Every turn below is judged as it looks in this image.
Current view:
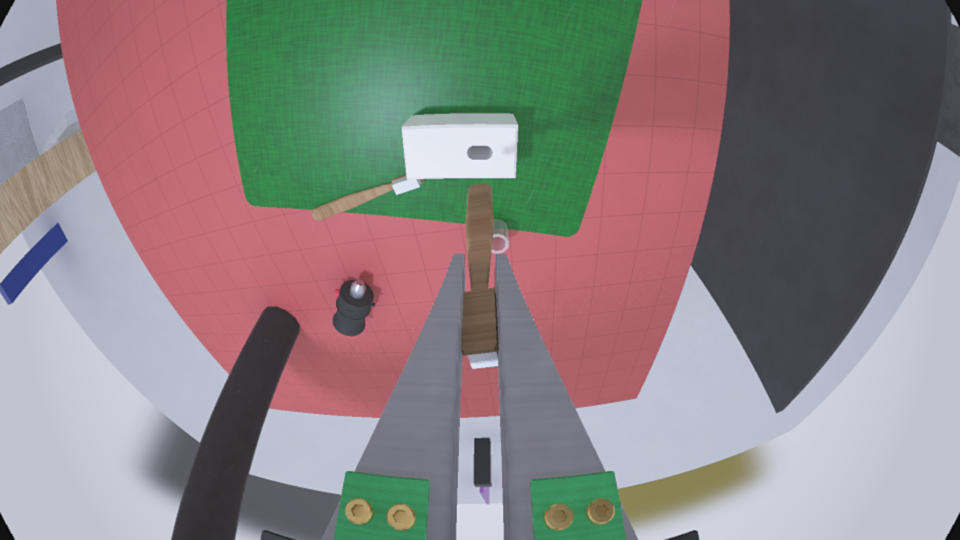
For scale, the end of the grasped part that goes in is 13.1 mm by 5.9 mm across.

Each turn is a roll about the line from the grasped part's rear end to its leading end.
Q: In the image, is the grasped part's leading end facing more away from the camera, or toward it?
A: away
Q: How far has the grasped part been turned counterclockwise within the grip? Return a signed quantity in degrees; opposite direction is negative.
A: 11
